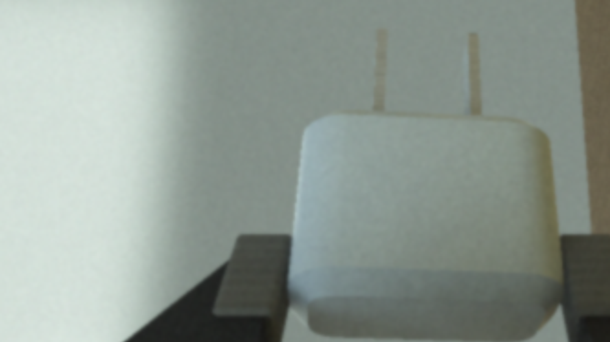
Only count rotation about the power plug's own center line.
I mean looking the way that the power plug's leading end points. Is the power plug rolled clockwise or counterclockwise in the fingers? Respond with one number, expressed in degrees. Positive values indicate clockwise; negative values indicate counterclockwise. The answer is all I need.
4.8
